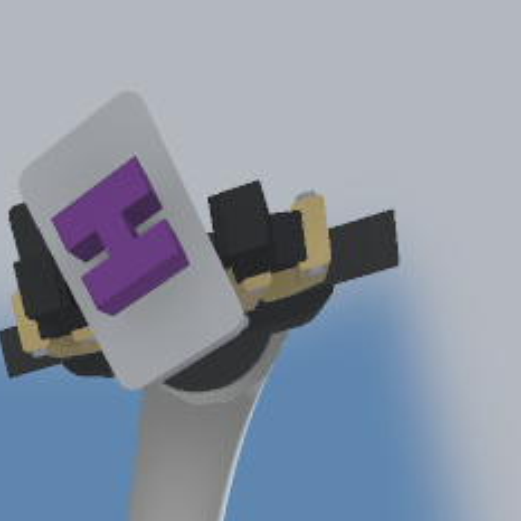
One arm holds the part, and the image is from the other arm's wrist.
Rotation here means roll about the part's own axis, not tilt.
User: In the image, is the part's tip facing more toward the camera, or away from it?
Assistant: toward

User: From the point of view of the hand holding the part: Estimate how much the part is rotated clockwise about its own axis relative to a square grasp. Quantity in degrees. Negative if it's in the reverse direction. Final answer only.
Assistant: 16

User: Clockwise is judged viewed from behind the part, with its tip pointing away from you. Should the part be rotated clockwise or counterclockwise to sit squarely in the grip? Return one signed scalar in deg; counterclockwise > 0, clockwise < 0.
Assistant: 16

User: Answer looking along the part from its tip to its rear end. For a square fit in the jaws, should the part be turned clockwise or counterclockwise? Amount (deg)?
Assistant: clockwise, 16 degrees

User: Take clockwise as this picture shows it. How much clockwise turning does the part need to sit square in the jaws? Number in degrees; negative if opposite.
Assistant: 16
